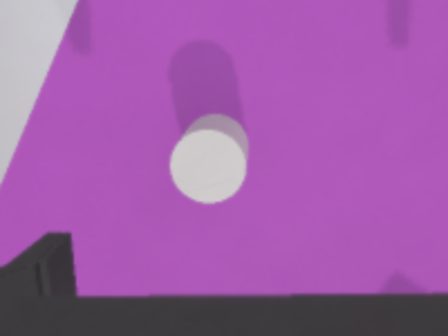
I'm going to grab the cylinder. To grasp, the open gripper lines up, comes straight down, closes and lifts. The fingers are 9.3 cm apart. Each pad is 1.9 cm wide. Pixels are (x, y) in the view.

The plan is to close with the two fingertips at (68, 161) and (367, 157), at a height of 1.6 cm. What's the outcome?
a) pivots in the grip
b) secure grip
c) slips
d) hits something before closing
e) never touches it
b
